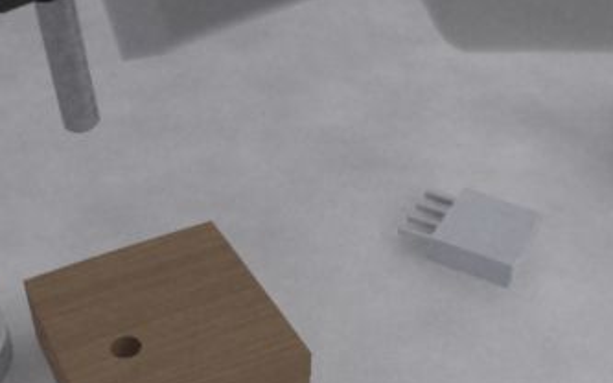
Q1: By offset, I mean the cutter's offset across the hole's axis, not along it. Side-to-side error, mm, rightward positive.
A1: -2.2 mm
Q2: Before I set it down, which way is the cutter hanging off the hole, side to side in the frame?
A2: Left
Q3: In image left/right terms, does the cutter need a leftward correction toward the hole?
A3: No
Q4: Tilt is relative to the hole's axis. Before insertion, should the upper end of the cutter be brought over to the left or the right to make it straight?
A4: right
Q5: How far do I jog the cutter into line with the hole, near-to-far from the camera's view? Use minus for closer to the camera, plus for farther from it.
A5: -3.9 mm
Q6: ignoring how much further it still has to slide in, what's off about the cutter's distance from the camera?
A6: it's too far
